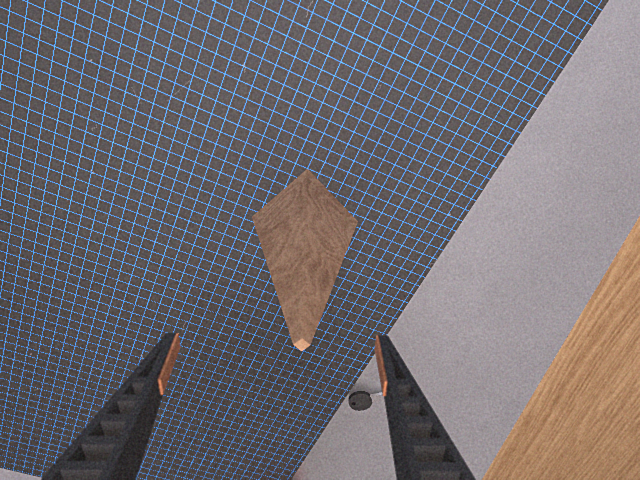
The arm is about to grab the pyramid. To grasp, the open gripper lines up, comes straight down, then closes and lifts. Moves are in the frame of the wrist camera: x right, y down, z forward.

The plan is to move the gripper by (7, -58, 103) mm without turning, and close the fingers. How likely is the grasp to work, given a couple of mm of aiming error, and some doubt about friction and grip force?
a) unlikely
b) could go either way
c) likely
a
